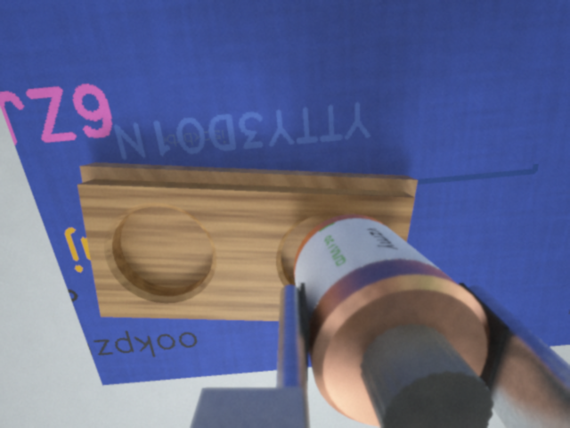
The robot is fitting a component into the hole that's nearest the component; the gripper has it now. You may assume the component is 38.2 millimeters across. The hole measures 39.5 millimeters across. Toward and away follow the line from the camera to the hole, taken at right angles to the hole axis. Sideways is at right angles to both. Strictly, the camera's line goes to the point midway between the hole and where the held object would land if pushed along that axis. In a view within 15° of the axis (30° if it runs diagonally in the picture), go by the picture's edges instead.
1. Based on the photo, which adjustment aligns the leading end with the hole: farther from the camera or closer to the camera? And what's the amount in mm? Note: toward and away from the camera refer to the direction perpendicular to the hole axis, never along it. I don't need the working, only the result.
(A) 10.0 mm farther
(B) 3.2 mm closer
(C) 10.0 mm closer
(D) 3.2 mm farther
D
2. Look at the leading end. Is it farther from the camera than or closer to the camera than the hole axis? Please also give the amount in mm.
3.2 mm closer
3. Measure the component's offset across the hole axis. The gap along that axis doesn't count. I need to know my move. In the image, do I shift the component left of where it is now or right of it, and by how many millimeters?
Left of it, 5.3 mm
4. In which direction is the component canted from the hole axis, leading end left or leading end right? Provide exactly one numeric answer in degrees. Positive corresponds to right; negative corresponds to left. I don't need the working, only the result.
-3
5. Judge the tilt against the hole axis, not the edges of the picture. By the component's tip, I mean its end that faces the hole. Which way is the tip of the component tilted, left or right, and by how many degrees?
Left, 3 degrees
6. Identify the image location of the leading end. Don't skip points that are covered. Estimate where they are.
(346, 264)
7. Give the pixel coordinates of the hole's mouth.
(330, 261)
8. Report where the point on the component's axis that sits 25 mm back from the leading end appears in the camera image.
(369, 303)
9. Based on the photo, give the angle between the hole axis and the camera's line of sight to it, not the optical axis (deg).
28
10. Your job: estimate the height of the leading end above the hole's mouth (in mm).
12.5
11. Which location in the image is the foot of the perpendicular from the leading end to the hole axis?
(335, 276)
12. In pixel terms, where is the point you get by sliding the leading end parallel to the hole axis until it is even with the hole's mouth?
(340, 249)
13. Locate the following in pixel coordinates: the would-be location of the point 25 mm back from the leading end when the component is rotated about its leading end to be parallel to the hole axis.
(365, 306)
